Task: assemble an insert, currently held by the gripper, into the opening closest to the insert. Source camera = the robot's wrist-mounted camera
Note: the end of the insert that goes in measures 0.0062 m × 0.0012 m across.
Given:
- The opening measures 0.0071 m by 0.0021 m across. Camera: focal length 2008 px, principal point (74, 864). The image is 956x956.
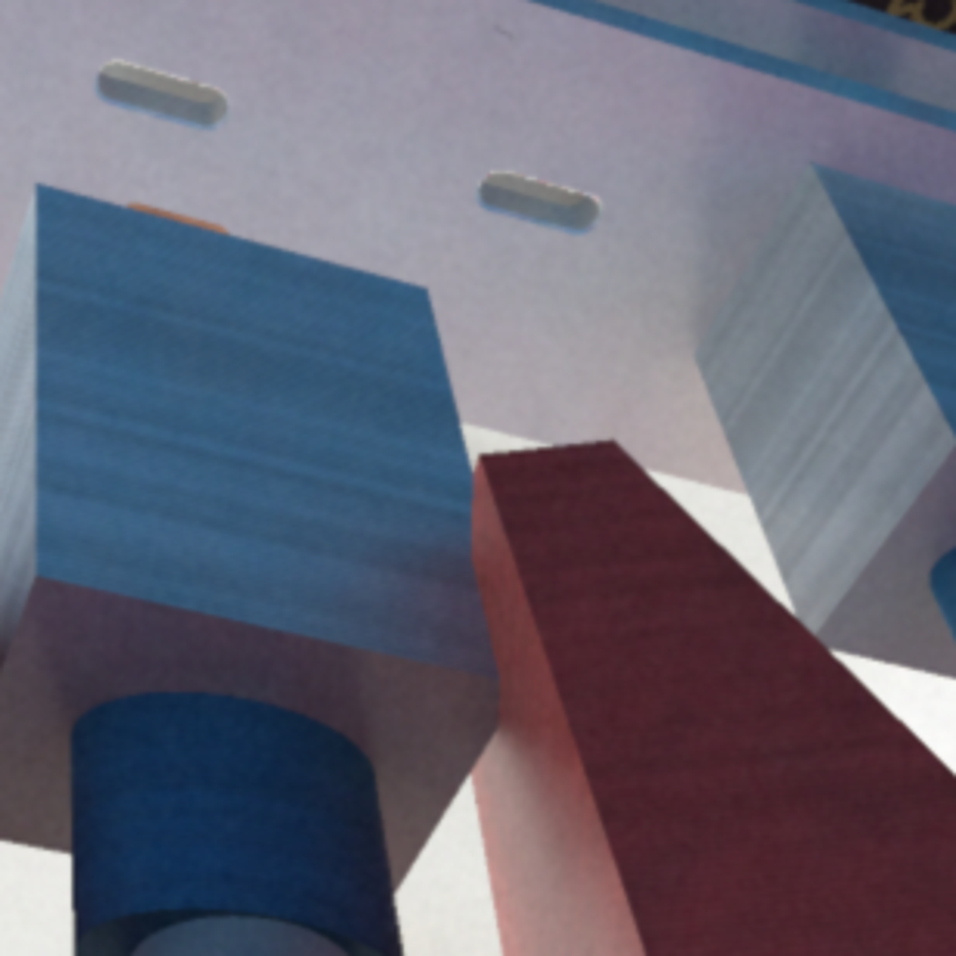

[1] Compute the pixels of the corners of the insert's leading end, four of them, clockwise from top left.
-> (128, 200), (228, 227), (221, 245), (122, 218)
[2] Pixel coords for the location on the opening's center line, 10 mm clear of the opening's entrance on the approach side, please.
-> (171, 192)
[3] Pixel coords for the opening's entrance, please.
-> (162, 96)
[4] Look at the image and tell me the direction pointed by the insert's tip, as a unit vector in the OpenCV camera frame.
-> [-0.01, -0.73, 0.68]
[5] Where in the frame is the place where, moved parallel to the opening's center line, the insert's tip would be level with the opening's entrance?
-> (165, 106)
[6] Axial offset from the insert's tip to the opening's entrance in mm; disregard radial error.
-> 12 mm
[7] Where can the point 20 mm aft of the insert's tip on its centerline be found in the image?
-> (197, 468)
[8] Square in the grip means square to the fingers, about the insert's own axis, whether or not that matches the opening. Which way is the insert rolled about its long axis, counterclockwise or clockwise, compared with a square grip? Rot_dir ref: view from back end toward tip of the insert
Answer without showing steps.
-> Clockwise
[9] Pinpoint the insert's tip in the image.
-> (175, 223)
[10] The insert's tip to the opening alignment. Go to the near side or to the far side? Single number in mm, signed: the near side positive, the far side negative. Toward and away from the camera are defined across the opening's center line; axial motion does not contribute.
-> 1
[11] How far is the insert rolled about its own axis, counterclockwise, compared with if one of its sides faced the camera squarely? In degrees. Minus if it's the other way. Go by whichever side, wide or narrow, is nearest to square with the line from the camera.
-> -23.4
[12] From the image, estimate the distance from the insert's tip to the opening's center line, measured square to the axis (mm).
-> 1
